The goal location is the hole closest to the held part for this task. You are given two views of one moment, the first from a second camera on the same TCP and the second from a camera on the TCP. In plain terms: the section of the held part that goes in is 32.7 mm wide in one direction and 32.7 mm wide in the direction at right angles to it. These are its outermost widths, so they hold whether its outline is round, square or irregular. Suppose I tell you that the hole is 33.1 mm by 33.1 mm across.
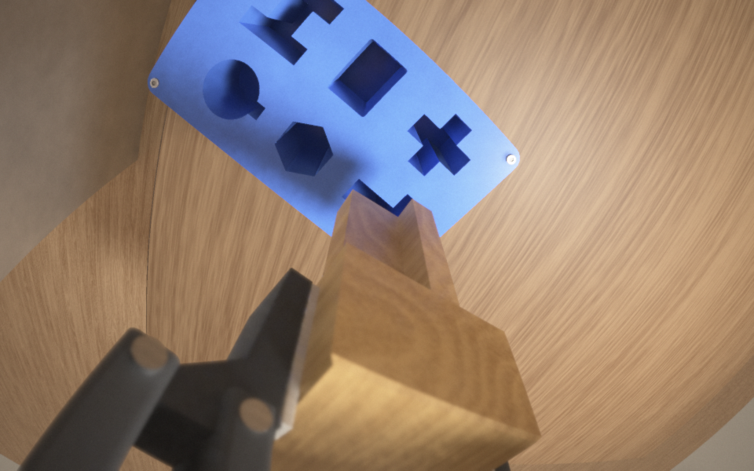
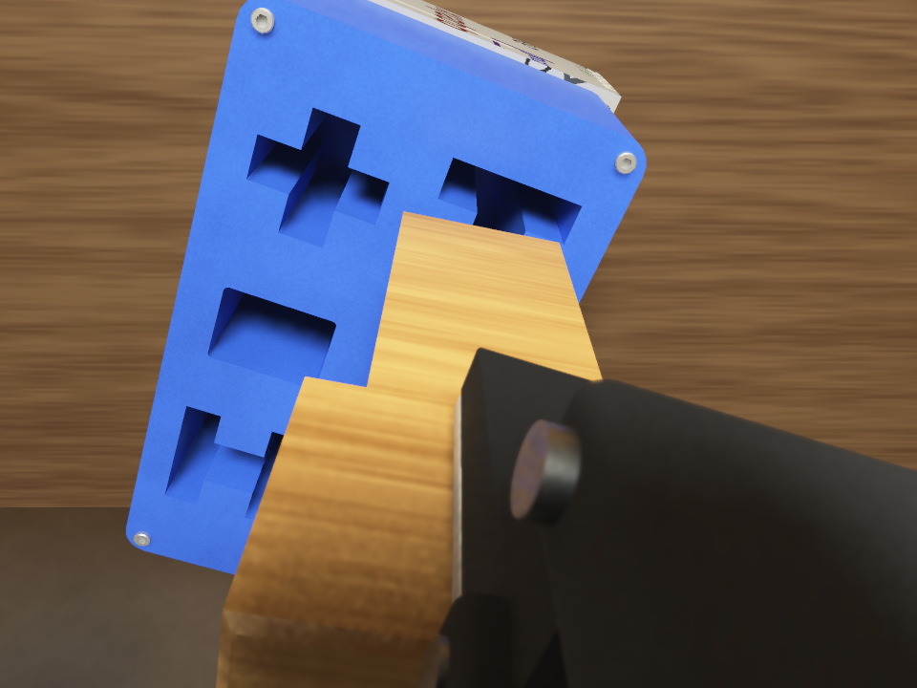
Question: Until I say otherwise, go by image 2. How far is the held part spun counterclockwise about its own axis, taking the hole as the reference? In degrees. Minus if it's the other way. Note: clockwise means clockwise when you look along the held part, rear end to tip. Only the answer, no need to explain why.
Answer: 9
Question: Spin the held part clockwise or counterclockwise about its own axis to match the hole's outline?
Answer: clockwise
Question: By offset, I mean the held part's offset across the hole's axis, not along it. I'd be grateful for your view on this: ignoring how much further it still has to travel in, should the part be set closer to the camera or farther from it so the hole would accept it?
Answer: closer
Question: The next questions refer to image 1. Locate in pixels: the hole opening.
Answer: [375, 208]
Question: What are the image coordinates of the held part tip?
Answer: [377, 220]
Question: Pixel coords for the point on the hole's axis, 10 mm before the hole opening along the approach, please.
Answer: [375, 217]
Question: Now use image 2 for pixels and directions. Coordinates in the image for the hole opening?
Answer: [492, 243]
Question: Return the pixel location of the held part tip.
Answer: [465, 297]
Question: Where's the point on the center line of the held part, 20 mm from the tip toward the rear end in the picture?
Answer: [465, 342]
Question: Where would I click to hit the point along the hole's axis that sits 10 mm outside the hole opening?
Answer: [494, 259]
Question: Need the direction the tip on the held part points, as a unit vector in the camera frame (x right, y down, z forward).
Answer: [0.00, -0.48, 0.88]
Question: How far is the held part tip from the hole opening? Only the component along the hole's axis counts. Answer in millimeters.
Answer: 28.1 mm
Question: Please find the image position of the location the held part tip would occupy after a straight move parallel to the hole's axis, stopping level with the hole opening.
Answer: [464, 249]
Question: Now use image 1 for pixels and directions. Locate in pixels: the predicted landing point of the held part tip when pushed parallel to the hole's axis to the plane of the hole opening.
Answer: [377, 196]
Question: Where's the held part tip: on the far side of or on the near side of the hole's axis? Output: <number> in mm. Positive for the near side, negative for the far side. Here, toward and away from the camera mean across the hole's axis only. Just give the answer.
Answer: 6.9
